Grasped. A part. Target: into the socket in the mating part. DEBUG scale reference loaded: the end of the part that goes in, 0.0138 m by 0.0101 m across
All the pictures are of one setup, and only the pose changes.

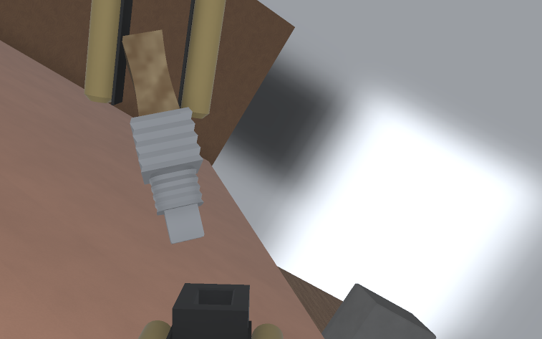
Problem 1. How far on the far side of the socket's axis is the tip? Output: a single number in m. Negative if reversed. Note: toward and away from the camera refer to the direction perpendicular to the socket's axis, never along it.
0.016
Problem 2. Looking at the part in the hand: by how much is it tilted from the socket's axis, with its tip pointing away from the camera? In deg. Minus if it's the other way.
-12
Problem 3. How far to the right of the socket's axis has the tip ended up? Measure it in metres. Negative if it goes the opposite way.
-0.008
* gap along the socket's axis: 0.013 m

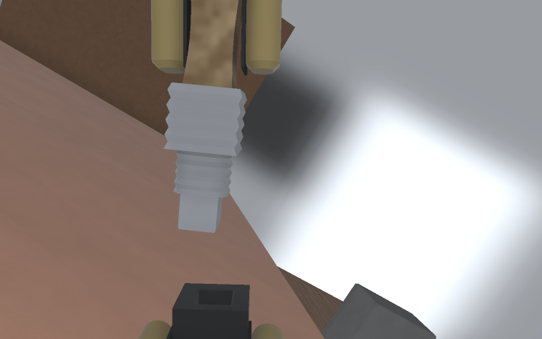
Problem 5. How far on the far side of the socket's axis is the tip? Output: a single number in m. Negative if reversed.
0.001
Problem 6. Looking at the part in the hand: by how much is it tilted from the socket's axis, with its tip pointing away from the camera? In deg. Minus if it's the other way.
3
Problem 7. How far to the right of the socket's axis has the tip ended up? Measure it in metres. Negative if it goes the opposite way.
-0.004
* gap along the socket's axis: 0.020 m

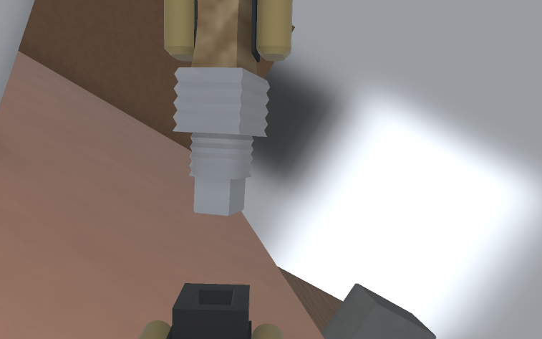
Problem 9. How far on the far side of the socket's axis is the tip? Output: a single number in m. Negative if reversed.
0.002
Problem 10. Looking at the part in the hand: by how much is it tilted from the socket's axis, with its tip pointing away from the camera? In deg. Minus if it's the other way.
0
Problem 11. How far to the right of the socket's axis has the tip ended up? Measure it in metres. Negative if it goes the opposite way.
0.001
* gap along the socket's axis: 0.024 m

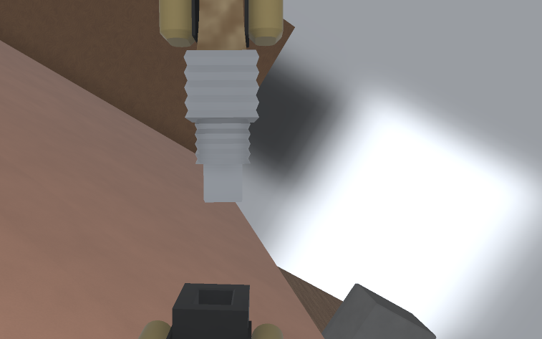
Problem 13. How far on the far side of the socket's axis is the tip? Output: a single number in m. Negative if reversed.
0.000
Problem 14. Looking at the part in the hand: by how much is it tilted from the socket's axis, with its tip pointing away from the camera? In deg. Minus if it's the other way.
-1
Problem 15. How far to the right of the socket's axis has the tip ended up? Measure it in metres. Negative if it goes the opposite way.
0.002
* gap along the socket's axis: 0.028 m
